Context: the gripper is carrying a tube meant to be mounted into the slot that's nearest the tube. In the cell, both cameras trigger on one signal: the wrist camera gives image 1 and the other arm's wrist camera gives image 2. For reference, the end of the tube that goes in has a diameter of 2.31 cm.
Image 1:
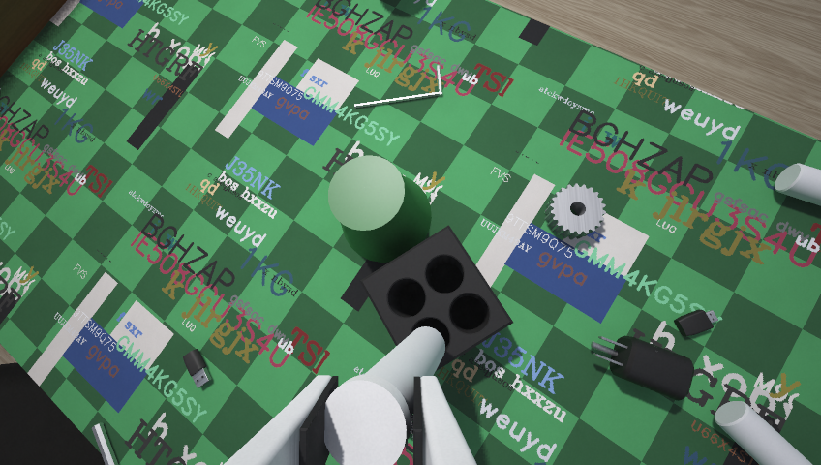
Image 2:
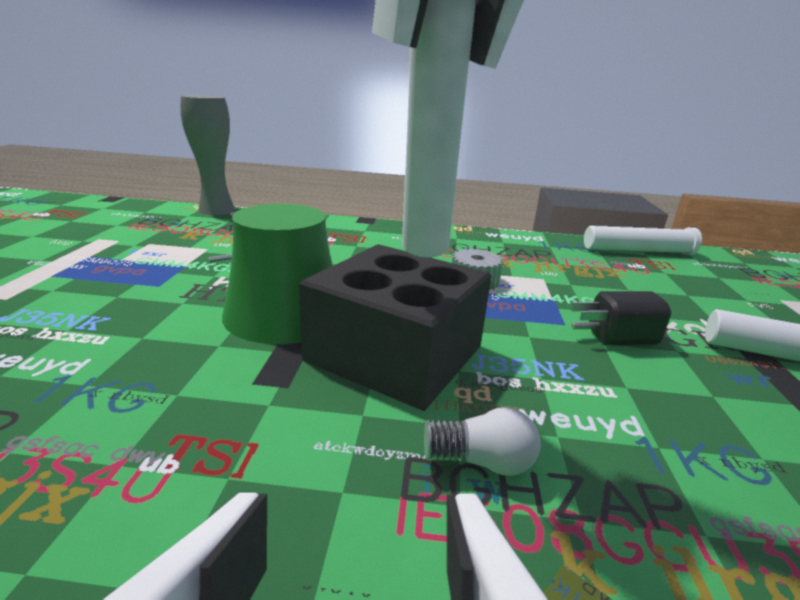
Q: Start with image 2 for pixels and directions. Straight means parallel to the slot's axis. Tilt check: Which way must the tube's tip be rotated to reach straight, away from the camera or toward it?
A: The tip must be rotated 9° toward the camera.

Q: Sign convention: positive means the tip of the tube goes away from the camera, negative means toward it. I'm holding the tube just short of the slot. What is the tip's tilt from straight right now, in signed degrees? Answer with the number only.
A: 9

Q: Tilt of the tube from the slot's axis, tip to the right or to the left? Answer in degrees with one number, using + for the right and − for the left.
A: 0

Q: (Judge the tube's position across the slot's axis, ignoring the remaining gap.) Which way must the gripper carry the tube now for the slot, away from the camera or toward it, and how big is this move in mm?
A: Away from the camera, 1.9 mm.
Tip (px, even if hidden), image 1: (426, 345)
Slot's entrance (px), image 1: (430, 338)
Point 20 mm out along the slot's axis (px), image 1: (427, 340)
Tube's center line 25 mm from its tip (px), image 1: (418, 356)
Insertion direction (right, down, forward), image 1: [0.14, 0.21, 0.97]
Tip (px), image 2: (425, 246)
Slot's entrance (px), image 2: (418, 294)
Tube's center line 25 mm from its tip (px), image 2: (429, 199)
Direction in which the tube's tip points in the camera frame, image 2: [-0.04, 0.82, 0.58]
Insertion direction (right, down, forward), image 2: [-0.06, 0.89, 0.44]
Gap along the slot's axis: 0.0270 m
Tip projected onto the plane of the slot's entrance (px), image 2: (421, 296)
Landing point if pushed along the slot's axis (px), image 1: (430, 341)

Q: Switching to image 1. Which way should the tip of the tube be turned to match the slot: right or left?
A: Left

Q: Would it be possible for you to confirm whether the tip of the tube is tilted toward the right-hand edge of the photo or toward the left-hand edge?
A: It is tilted toward the right-hand edge.
